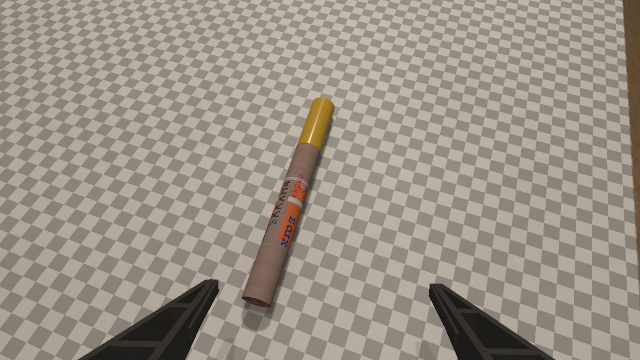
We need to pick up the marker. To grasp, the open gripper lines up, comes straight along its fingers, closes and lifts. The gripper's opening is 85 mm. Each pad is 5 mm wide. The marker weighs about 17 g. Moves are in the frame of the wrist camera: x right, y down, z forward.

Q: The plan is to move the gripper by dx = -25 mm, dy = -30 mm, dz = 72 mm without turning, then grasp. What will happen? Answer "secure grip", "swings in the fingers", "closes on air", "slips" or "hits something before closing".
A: secure grip
